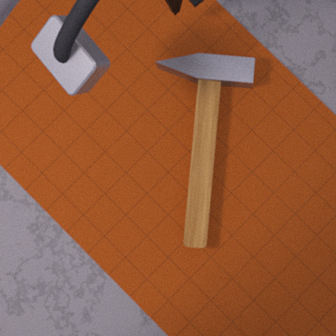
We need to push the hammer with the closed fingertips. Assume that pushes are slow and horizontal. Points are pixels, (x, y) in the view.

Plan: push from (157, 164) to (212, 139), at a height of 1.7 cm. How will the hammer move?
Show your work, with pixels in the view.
In the view, it goes mostly right.
The center of mass is at (213, 79).
The push's line passes below the center of mass.
Pushing right, below the center of mass, turns it counterclockwise.
Answer: It slides, and turns counterclockwise by about 15° (seen from above).
